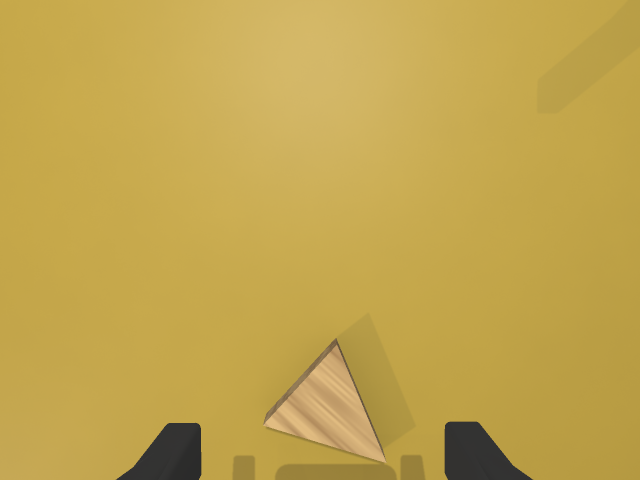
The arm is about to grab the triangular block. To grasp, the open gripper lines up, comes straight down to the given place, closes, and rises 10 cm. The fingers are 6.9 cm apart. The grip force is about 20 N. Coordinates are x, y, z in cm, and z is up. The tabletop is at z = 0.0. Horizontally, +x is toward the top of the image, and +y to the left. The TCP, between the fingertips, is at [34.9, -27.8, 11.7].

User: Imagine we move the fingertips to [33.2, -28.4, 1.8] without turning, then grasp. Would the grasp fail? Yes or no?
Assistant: Yes

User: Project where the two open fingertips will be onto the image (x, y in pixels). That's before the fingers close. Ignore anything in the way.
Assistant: [266, 382] and [400, 381]

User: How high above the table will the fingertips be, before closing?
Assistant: 1.8 cm

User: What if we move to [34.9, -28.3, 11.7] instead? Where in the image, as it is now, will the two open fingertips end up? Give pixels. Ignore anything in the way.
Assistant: [217, 449] and [460, 448]

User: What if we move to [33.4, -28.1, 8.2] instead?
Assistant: [236, 441] and [425, 440]

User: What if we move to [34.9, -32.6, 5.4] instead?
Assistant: [353, 374] and [515, 373]

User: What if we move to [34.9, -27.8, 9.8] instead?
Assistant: [217, 420] and [428, 419]

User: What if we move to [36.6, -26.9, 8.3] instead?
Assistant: [200, 354] and [391, 353]

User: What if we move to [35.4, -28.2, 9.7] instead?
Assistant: [228, 404] and [438, 403]
